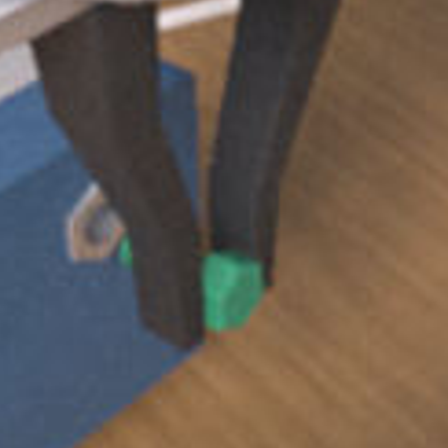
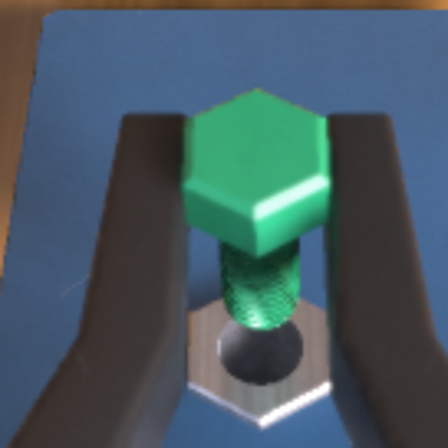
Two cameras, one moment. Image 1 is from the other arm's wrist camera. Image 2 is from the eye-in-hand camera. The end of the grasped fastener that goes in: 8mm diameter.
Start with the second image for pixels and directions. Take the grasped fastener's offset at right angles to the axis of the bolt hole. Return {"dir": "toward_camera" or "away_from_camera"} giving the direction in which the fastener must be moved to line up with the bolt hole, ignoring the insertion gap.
{"dir": "toward_camera"}
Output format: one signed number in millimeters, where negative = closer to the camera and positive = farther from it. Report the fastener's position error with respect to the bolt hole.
1
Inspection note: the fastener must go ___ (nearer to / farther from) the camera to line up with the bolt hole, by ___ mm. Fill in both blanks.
Nearer to, 1 mm
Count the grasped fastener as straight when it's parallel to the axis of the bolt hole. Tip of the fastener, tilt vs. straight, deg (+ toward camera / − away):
-3°
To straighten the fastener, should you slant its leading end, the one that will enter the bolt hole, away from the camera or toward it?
toward
